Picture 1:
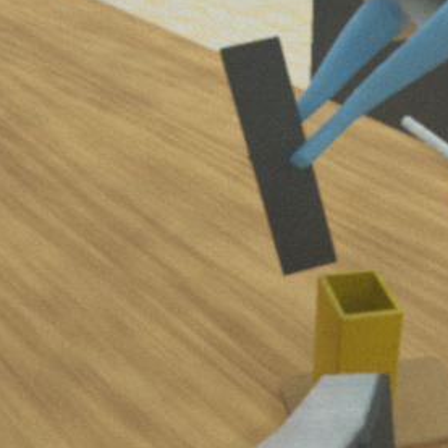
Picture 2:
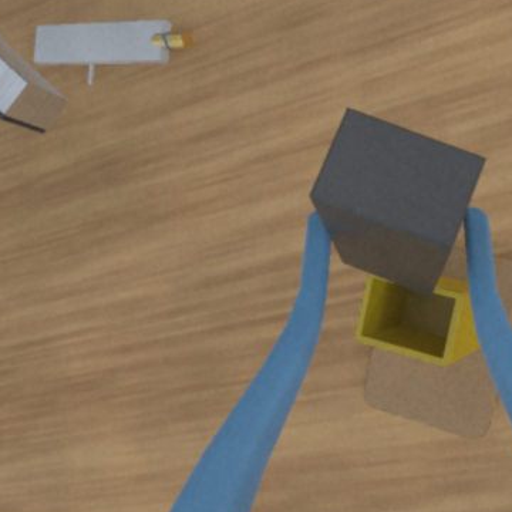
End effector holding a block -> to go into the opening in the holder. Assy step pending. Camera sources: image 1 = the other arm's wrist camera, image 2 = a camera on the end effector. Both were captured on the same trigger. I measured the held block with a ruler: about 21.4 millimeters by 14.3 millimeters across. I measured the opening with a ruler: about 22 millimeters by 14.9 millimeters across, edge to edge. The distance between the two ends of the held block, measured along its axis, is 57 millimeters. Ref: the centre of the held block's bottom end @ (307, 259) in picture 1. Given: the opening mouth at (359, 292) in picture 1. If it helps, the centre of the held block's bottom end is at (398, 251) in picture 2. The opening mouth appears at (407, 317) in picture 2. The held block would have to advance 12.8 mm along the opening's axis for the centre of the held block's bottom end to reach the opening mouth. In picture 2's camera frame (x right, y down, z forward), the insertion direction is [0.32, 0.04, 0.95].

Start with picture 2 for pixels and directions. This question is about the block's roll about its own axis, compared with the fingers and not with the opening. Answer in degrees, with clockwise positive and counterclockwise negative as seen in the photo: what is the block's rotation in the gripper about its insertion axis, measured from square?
+21°
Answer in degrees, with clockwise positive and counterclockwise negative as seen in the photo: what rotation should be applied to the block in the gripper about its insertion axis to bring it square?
-21°
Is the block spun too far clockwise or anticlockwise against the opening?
clockwise
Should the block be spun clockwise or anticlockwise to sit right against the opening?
anticlockwise
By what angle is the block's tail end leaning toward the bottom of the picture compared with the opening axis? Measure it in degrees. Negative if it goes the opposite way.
-8
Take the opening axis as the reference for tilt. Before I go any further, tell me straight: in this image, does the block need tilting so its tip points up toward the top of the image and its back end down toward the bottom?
Yes
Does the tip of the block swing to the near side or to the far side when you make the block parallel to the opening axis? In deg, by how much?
near side, 19°
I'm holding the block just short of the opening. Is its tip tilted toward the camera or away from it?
Away from the camera.
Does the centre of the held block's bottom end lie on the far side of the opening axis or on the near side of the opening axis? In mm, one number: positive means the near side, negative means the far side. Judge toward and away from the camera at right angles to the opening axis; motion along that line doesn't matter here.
3.2
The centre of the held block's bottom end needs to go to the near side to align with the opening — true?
no
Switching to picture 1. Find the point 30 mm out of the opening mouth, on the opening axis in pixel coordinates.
(366, 195)
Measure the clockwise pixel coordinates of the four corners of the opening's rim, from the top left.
(324, 275), (372, 271), (397, 309), (345, 315)
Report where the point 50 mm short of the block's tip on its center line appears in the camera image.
(256, 72)
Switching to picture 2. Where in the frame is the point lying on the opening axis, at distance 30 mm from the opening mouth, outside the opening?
(361, 327)
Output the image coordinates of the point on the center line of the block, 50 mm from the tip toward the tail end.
(398, 190)
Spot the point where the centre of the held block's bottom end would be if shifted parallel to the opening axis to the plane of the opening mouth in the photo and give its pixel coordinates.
(415, 252)
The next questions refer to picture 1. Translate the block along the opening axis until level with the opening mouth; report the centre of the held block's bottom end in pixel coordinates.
(305, 300)
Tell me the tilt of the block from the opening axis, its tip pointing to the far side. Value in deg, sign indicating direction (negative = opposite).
-12
